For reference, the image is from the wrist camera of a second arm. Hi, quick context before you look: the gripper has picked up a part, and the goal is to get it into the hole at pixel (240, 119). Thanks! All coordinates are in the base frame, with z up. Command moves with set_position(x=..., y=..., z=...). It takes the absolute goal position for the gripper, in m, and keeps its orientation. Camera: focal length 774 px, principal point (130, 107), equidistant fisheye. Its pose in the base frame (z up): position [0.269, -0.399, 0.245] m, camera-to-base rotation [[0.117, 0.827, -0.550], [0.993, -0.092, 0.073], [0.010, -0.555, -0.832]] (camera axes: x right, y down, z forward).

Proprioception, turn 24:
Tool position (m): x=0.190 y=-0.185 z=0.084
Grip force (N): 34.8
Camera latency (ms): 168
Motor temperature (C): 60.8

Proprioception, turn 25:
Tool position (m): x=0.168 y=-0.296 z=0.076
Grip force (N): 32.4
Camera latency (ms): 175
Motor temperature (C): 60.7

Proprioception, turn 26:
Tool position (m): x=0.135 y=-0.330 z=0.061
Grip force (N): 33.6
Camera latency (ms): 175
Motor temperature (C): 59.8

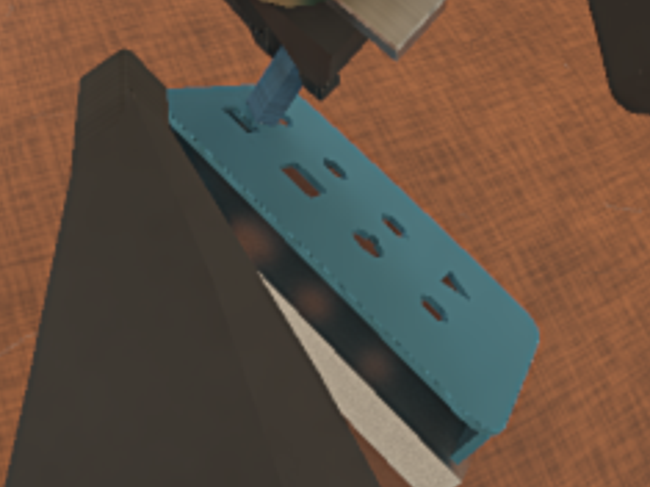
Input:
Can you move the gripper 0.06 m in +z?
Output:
set_position(x=0.135, y=-0.330, z=0.121)
